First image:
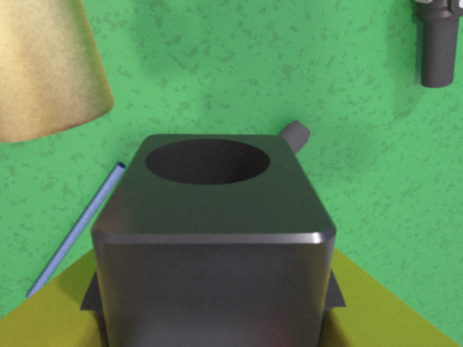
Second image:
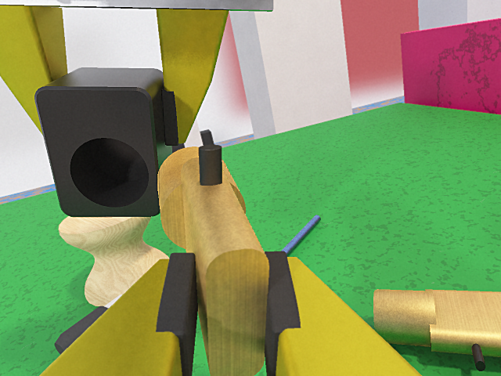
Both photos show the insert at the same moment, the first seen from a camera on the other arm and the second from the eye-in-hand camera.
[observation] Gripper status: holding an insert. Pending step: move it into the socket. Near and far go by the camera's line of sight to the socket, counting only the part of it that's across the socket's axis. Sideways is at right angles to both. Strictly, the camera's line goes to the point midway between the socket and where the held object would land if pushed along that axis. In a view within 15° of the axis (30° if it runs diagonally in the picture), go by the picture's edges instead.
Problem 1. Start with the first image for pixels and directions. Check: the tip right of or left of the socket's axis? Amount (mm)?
left, 33.7 mm

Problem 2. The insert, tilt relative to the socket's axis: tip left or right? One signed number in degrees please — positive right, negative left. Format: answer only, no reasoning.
11.7

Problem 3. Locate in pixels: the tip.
(56, 120)

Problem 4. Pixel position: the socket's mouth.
(208, 158)

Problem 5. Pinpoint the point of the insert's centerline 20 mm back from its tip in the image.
(18, 26)

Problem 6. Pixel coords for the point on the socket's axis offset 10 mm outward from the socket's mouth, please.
(208, 118)

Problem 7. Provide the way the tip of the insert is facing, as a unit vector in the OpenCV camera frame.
[0.18, 0.89, 0.42]

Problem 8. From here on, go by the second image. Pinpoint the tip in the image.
(193, 178)

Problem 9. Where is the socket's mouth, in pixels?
(109, 174)

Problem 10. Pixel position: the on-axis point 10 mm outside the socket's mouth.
(102, 185)

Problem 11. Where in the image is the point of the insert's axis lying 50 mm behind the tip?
(217, 255)

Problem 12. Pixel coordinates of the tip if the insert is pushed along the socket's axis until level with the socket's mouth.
(195, 168)

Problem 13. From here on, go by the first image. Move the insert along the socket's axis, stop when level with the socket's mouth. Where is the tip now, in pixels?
(64, 161)

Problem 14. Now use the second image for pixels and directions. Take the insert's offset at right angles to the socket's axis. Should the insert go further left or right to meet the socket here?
left
